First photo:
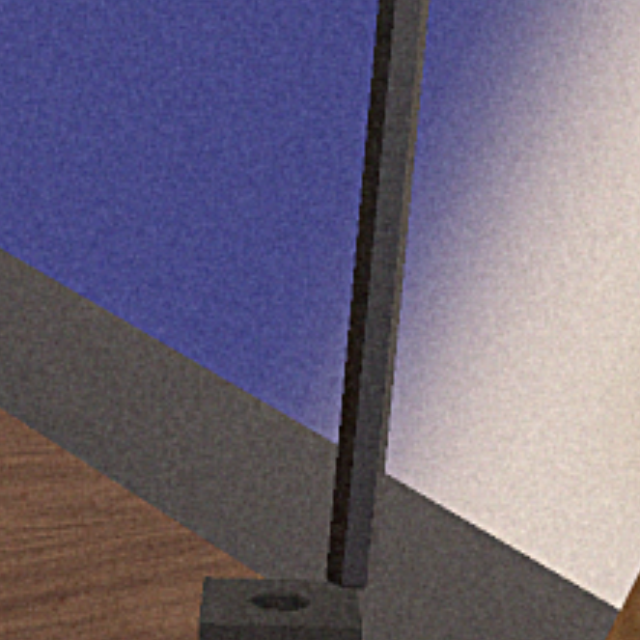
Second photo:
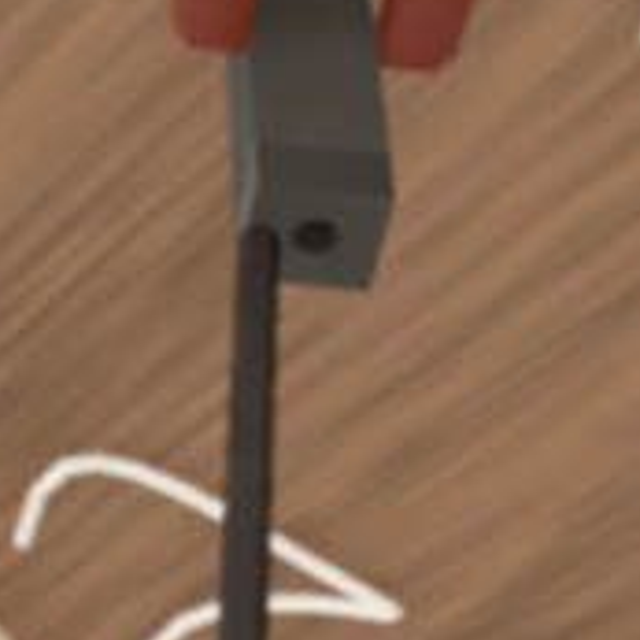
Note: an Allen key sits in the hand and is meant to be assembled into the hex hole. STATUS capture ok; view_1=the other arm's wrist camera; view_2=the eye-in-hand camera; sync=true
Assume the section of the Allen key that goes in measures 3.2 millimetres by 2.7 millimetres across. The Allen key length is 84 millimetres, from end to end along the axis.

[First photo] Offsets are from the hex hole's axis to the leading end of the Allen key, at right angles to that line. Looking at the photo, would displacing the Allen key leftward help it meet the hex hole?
Yes

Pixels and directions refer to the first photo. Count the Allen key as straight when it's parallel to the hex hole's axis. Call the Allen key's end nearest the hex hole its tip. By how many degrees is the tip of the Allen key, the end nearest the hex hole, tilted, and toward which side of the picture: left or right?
4° to the left

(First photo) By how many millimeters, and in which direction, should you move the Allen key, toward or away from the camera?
1 mm away from the camera
